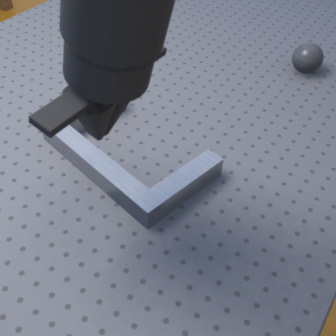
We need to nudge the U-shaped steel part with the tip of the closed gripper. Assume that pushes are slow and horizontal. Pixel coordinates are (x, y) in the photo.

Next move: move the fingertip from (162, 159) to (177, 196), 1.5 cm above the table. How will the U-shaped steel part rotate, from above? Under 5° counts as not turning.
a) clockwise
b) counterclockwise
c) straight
a

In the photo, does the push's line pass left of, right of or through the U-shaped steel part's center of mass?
Right of it

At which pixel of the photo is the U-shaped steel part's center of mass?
(117, 155)
